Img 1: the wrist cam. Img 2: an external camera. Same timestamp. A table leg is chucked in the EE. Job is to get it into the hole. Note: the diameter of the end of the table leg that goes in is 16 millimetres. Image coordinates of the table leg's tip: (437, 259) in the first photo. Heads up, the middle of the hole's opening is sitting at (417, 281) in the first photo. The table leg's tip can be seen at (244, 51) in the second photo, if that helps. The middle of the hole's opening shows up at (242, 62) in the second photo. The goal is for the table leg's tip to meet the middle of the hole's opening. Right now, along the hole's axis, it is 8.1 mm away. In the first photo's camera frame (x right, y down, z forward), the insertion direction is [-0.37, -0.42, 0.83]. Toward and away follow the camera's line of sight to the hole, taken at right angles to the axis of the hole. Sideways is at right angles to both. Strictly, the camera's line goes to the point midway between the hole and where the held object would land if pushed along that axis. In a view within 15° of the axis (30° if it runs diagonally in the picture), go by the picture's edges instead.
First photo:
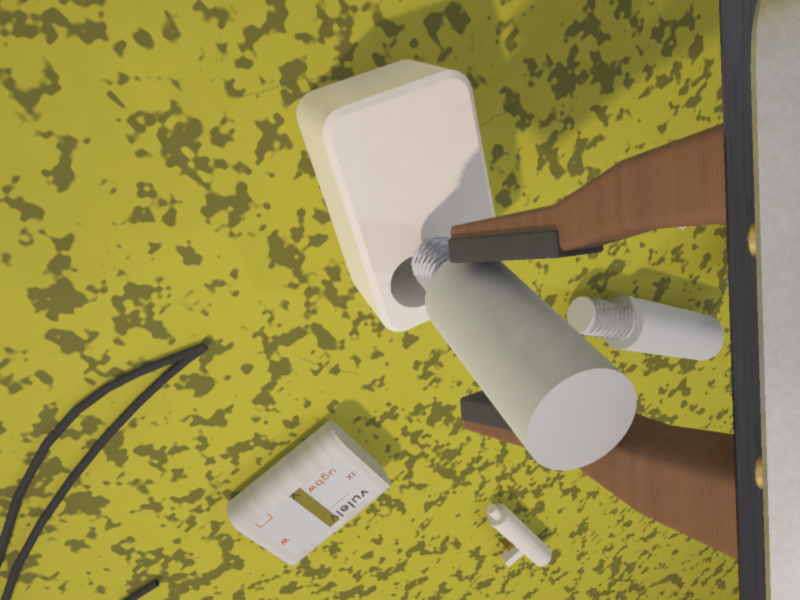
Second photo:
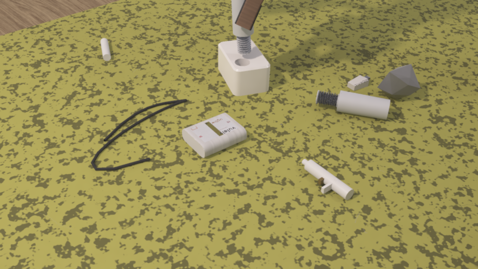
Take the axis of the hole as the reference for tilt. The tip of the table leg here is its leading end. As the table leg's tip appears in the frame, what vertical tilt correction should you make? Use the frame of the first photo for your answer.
Tip tilted down
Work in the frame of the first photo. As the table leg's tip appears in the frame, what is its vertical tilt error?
Tip tilted up
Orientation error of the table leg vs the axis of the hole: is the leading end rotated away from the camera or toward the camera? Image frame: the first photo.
Away
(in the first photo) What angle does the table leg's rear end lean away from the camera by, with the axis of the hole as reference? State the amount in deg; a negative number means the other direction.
-3.3
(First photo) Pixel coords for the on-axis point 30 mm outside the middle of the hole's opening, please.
(461, 327)
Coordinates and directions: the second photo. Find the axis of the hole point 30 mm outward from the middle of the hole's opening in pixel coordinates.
(243, 37)
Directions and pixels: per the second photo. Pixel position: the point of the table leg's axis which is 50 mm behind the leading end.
(242, 9)
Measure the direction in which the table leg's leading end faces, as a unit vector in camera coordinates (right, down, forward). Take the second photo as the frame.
[0.05, 0.80, 0.60]
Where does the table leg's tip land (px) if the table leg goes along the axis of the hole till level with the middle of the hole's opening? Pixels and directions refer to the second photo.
(244, 57)
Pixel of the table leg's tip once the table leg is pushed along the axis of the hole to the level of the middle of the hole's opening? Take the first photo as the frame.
(425, 249)
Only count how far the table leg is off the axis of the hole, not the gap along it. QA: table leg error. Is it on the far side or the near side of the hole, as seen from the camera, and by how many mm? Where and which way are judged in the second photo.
Far side, 10.2 mm
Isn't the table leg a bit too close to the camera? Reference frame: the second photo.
No
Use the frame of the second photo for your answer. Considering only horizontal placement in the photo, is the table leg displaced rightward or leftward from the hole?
It's displaced rightward.
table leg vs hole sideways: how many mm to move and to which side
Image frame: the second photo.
1.8 mm, left
